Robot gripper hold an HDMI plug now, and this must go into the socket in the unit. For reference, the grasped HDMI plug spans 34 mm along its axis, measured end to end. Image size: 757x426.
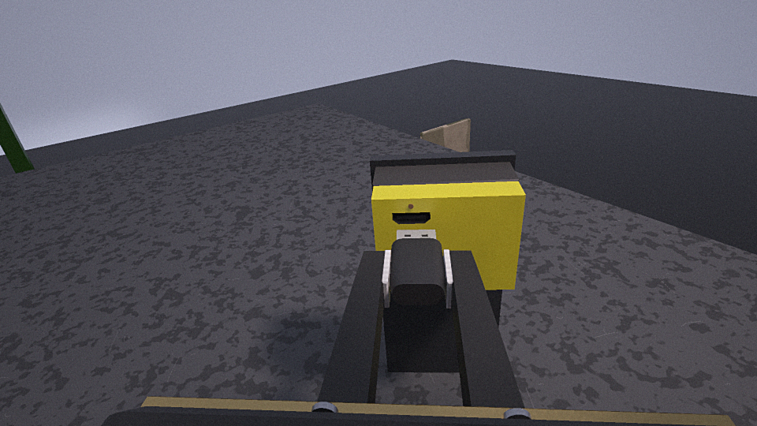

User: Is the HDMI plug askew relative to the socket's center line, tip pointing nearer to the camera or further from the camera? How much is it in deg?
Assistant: 0°

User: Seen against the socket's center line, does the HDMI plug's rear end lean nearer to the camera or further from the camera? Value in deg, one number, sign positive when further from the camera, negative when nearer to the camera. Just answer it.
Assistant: 0

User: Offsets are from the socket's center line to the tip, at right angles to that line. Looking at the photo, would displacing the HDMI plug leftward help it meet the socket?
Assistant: Yes

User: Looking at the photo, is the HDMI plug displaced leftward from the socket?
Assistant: No

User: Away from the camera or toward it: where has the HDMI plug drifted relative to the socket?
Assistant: Away from it

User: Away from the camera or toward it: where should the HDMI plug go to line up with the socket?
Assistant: Toward it

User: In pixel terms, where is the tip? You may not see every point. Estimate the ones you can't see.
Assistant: [416, 234]

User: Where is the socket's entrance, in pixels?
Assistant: [411, 218]

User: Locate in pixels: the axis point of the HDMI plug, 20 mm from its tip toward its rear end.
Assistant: [417, 267]

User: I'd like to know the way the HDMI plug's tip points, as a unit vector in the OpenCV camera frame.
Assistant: [0.06, -0.49, 0.87]

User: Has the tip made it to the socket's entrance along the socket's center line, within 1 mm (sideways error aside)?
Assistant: No

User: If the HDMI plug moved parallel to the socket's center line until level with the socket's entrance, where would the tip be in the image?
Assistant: [415, 224]

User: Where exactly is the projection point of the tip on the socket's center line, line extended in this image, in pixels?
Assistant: [411, 228]
